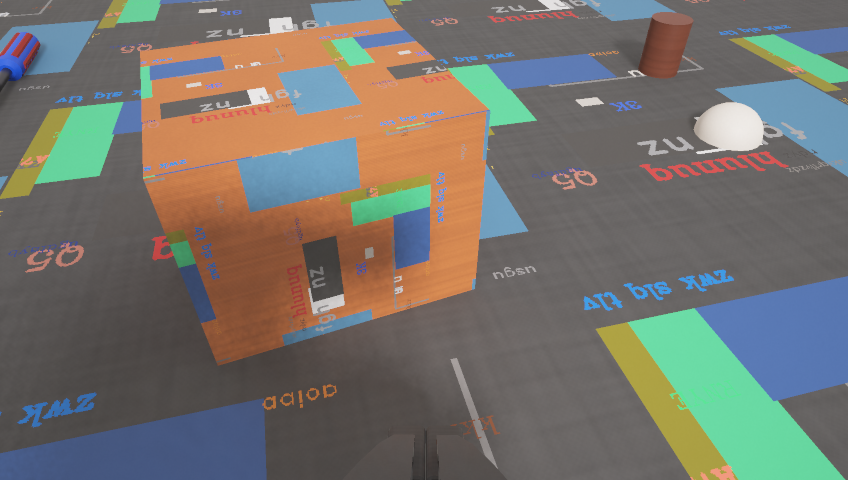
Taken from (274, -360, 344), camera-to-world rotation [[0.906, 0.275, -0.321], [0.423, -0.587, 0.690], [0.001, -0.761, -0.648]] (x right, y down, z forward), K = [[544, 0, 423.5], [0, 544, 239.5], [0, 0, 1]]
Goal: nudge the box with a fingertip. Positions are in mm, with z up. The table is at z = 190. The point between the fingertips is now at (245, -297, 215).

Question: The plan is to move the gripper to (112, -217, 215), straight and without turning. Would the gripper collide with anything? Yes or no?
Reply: Yes
